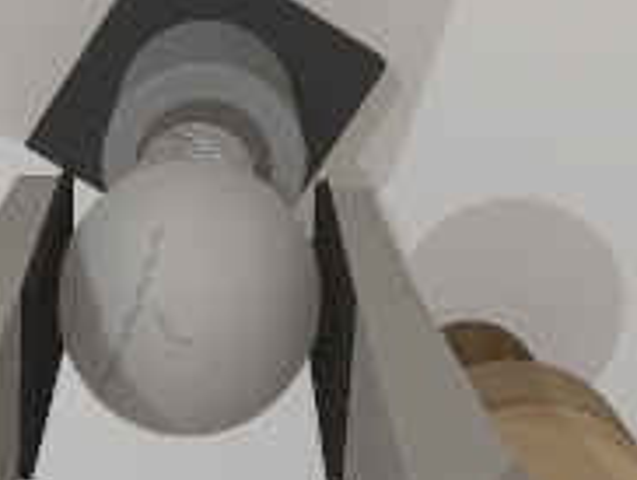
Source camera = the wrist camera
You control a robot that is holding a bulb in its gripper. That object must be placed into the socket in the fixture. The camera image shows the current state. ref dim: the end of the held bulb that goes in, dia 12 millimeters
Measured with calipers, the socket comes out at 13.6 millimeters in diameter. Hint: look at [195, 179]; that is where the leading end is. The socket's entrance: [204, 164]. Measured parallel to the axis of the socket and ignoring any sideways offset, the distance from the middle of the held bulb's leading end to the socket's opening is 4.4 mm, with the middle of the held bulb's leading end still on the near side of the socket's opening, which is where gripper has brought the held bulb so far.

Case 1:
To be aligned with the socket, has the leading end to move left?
no
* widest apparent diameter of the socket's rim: 136 px
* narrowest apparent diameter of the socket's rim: 130 px
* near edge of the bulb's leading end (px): [198, 121]
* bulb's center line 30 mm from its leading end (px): [188, 326]
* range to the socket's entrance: 11.7 cm
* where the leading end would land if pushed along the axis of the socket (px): [196, 164]
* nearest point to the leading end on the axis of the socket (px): [203, 180]
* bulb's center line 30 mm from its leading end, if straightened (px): [188, 326]
